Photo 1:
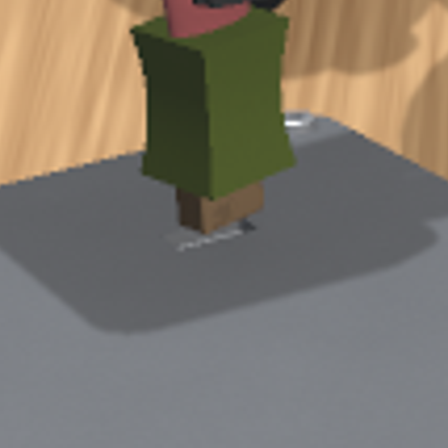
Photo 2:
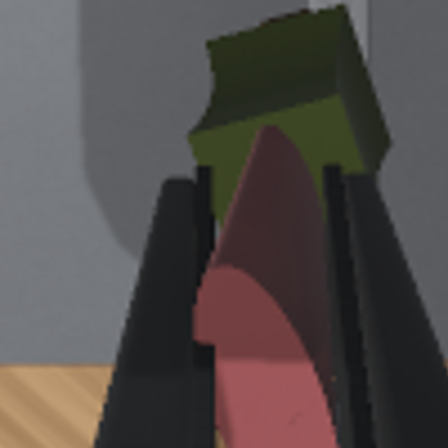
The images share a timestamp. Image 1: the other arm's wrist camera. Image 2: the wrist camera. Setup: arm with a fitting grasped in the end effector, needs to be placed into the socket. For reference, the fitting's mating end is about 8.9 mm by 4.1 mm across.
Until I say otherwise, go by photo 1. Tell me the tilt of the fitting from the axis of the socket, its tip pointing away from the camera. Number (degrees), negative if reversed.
3
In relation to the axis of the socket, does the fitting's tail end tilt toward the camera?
Yes
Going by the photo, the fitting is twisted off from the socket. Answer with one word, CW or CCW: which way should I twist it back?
CW
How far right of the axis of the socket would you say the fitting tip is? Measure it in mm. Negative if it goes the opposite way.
1.4
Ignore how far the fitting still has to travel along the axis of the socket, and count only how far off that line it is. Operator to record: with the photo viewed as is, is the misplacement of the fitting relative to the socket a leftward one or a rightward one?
Rightward
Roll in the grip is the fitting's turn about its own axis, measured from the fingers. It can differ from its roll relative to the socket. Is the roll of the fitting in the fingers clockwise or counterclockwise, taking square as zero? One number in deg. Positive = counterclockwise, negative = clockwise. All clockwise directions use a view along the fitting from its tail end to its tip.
17
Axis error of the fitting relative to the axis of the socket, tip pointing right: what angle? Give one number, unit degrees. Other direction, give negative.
-1
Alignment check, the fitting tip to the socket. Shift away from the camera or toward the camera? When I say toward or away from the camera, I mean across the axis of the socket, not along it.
Away
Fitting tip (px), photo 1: (221, 217)
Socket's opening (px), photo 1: (209, 232)
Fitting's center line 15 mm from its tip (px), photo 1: (213, 84)
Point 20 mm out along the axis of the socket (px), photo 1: (193, 53)
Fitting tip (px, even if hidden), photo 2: (302, 63)
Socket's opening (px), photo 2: (338, 47)
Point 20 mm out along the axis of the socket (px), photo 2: (348, 161)
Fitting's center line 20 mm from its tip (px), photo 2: (290, 180)
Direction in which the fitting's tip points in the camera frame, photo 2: [0.08, -0.24, 0.97]
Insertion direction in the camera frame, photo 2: [0.02, -0.24, 0.97]
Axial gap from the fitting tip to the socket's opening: 2.6 mm
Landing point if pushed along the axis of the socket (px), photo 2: (301, 49)
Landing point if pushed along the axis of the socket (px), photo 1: (223, 240)
